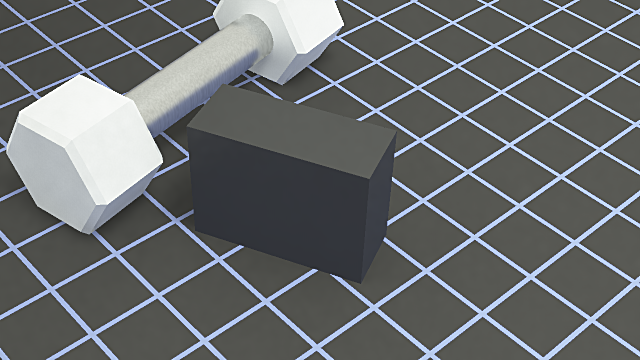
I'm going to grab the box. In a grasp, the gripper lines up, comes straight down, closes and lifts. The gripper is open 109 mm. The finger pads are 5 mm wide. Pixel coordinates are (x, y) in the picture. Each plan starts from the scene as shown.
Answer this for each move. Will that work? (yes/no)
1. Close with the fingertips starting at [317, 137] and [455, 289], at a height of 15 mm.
no
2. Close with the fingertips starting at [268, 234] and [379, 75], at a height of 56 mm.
yes
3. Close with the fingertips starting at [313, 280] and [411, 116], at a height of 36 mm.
yes
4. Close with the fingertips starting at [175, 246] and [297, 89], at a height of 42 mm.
yes
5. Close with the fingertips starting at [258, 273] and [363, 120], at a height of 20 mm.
yes
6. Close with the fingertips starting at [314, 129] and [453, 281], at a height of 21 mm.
no
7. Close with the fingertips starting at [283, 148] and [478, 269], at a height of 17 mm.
no
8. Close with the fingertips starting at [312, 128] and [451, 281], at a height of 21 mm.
no
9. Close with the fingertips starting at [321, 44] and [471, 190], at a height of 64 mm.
no
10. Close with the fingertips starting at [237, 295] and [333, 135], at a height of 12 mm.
yes
